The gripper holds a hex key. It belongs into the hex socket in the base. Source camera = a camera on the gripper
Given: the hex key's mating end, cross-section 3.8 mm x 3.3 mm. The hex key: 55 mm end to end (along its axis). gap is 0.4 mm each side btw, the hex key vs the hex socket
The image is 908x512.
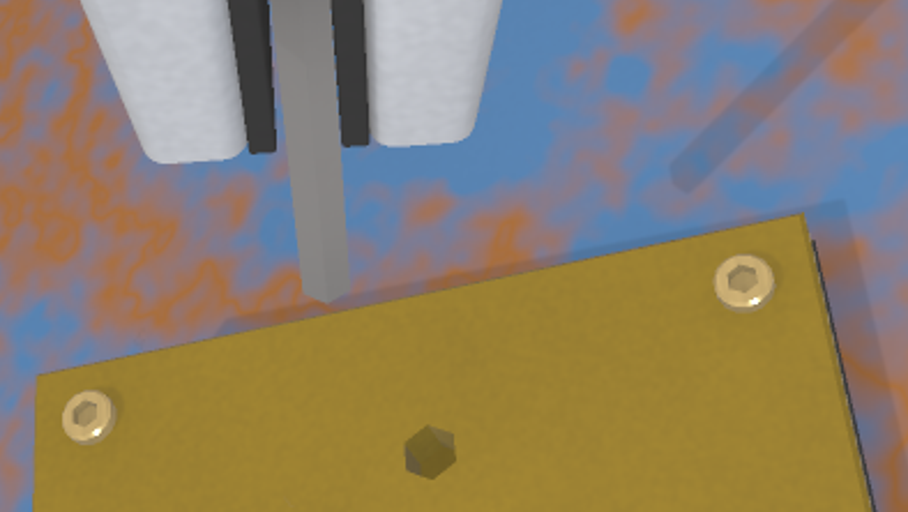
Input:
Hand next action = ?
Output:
Tilt the hex key's back end 16° to the left, pivoting on its tip. Shift the hex key 2.9 mm toward the bottom of the picture. Then guide it straight in.
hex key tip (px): [326, 281]
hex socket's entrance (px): [429, 452]
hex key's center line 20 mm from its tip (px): [311, 121]
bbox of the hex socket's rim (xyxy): [404, 425, 455, 479]
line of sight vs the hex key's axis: 29°
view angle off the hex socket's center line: 27°
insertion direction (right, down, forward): [0.33, 0.51, 0.79]
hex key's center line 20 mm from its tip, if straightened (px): [220, 136]
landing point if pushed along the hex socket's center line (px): [425, 418]
